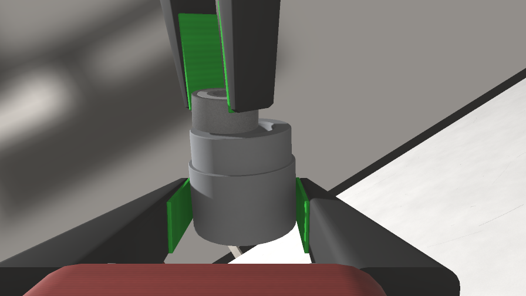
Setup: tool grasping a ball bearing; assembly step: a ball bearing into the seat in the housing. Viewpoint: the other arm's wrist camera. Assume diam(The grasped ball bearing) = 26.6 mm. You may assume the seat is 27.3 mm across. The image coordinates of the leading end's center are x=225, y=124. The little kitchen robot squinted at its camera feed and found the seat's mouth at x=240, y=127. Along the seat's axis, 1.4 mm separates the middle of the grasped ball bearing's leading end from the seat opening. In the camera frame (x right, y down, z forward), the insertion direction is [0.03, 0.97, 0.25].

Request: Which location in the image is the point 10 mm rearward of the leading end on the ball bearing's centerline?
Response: x=225, y=99
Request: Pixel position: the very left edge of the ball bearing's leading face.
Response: x=192, y=124
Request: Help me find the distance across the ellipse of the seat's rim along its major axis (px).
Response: 67
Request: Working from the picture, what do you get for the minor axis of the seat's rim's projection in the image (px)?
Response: 14
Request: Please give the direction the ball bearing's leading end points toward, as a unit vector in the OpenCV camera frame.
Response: [-0.03, 0.95, 0.32]
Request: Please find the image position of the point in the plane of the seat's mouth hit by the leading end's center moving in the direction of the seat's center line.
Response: x=225, y=127
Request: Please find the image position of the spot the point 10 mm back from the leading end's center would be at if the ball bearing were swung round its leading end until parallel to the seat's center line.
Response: x=224, y=99
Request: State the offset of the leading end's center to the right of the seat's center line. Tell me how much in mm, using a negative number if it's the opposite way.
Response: -6.0
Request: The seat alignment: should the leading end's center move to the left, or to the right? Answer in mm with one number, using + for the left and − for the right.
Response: -6.0
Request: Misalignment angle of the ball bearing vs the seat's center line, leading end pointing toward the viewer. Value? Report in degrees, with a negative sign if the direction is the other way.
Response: -5
